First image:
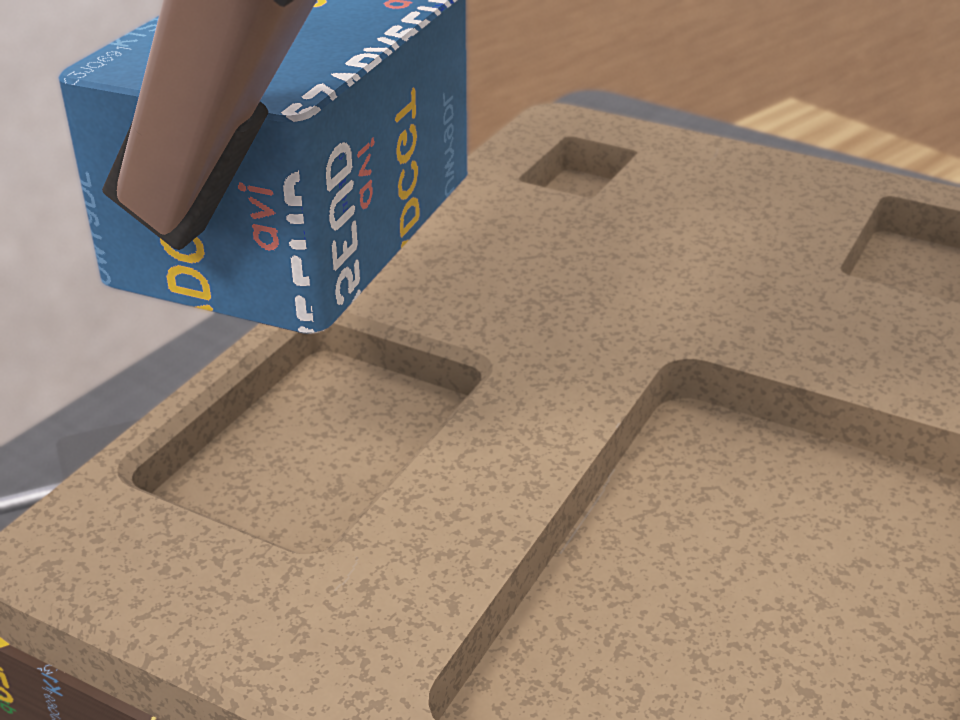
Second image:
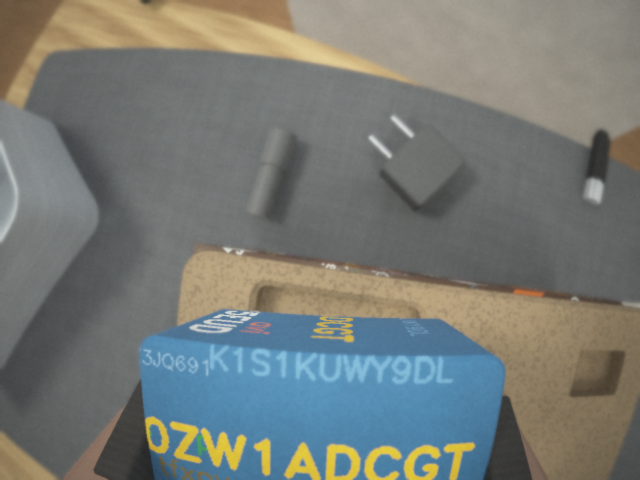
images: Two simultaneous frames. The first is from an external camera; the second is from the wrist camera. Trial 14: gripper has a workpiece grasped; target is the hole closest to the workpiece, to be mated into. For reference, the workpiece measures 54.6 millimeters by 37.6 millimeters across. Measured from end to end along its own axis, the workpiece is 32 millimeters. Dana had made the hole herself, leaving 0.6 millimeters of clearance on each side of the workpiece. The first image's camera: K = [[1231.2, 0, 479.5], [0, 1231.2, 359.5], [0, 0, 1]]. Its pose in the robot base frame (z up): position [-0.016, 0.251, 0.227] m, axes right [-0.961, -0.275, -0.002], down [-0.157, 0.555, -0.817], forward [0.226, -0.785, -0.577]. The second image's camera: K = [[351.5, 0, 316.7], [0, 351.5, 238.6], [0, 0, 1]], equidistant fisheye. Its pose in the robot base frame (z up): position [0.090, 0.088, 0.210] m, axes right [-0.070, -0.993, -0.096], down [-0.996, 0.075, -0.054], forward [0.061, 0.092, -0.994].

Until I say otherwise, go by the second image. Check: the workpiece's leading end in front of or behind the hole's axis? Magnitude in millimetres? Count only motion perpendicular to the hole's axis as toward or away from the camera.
In front, 0.6 mm

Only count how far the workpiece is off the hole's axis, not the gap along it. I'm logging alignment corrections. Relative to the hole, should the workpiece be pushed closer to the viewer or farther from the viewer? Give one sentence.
It should be pushed farther from the viewer.

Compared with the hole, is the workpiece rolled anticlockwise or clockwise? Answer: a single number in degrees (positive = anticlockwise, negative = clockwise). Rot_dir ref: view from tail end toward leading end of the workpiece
6

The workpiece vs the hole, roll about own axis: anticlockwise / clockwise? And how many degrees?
Anticlockwise, 6°

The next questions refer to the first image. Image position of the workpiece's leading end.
x=297, y=224

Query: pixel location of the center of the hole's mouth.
x=315, y=414

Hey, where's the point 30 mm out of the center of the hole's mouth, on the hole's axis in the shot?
x=300, y=265

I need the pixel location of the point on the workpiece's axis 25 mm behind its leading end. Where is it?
x=282, y=73

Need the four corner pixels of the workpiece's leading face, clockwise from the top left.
x=97, y=284, x=280, y=138, x=469, y=172, x=319, y=337

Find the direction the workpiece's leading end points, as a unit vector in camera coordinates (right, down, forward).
[0.00, 0.82, 0.58]

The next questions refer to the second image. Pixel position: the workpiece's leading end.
x=326, y=394

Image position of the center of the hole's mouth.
x=330, y=354

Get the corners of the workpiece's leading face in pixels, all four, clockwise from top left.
x=215, y=310, x=447, y=320, x=430, y=460, x=219, y=445

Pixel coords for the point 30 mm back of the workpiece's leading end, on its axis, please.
x=311, y=463

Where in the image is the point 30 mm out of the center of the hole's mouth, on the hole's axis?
x=323, y=385

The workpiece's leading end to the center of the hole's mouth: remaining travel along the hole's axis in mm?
36.8 mm

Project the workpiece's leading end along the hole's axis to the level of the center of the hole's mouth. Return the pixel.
x=334, y=352

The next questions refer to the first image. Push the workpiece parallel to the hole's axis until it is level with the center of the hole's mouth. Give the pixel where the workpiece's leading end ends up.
x=315, y=410
